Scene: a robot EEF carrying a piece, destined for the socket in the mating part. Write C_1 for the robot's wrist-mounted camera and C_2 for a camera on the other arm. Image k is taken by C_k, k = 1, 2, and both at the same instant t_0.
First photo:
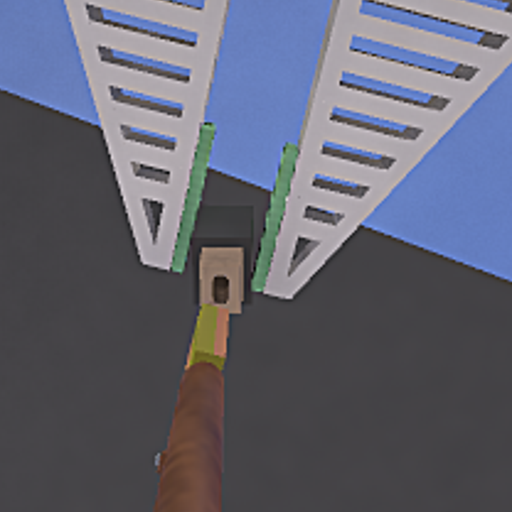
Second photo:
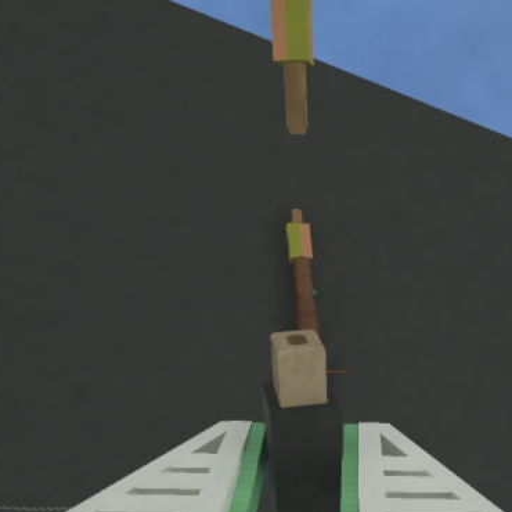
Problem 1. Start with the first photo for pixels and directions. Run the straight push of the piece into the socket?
No. Twist the piece 14.6° counterclockwise, as seen from its back end. Move the piece 1.0 mm right and 6.0 mm to the far side. Then slide it straight in.
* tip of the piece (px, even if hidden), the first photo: (210, 314)
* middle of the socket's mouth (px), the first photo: (220, 290)
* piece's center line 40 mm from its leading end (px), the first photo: (191, 478)
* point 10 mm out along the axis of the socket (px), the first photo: (218, 316)
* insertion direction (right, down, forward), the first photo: [0.00, -0.50, 0.87]
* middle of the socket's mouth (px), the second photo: (296, 339)
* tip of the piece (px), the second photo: (297, 133)
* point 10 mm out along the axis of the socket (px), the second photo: (292, 260)
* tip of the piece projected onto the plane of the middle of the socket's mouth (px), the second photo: (307, 354)
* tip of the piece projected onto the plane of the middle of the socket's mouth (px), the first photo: (217, 249)
